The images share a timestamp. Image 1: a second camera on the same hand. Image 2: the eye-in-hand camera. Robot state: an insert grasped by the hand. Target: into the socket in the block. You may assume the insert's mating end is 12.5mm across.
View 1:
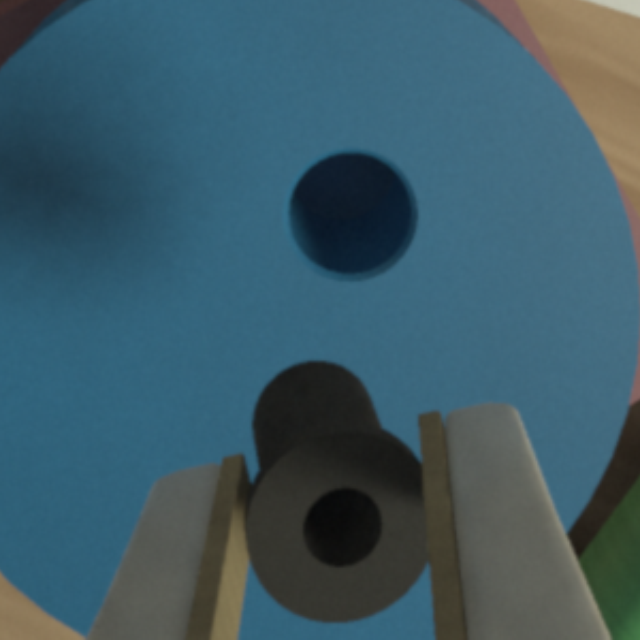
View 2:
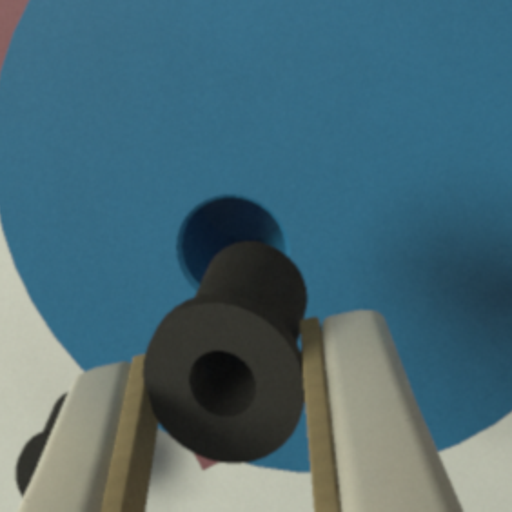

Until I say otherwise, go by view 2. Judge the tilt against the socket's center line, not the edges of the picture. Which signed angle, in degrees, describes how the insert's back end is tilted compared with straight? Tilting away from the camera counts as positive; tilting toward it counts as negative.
+2°
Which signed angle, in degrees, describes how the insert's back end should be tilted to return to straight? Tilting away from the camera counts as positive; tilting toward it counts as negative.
-2°
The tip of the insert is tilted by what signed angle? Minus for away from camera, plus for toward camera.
+2°
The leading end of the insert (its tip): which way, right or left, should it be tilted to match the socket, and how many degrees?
Left, 5°
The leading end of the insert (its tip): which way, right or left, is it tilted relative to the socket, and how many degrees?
Right, 5°
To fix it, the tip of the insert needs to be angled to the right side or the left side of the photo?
It needs to be angled to the left side.
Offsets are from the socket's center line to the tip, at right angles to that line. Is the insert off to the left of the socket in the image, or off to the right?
It's off to the right.
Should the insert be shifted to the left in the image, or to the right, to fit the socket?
It should be shifted to the left.
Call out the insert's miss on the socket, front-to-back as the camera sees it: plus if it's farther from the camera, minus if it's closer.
-11 mm
